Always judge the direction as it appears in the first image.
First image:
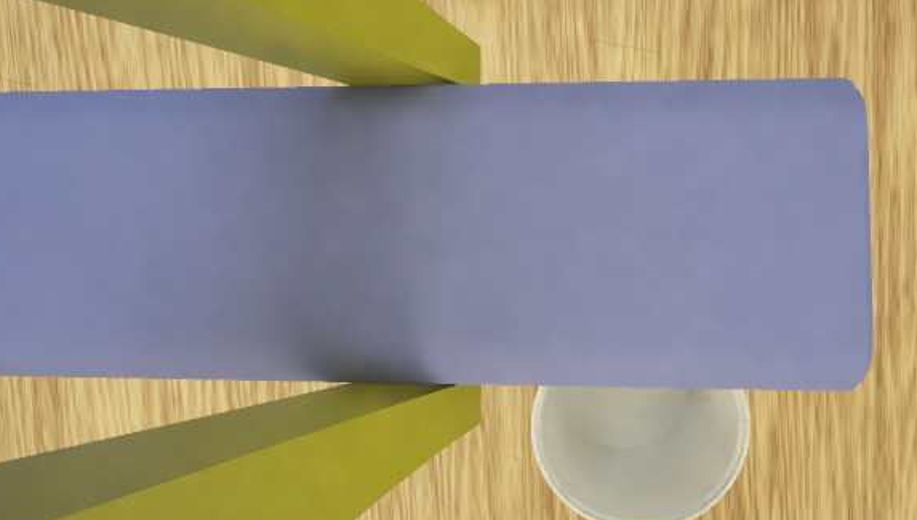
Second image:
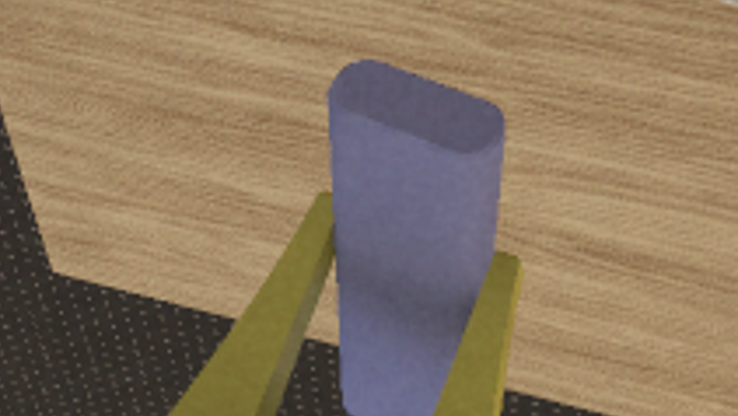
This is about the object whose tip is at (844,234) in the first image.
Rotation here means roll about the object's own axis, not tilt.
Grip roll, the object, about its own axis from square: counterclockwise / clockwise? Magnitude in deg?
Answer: counterclockwise, 4°
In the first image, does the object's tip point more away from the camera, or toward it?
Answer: away
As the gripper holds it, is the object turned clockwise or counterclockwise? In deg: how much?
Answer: counterclockwise, 4°
